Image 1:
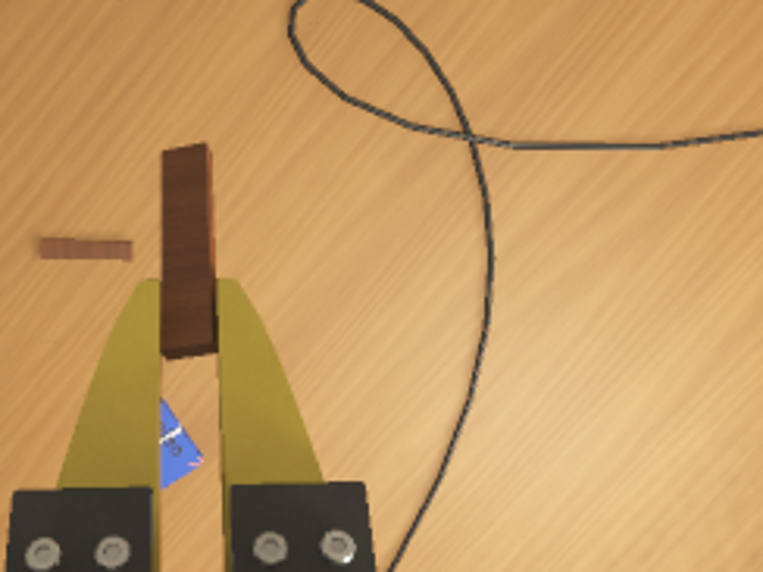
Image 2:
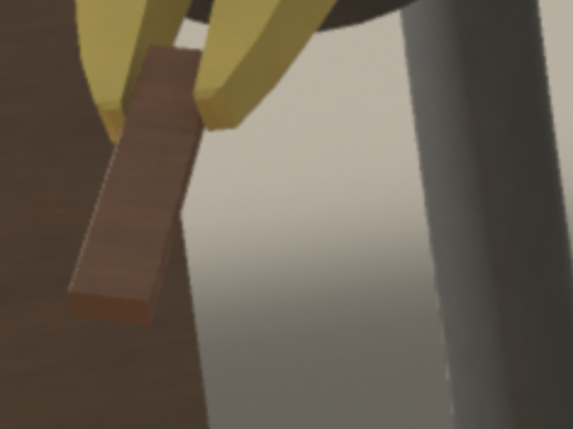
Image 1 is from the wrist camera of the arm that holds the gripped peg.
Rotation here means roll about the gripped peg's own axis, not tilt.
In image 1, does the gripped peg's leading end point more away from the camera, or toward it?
away

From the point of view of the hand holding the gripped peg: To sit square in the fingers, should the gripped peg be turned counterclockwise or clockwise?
clockwise
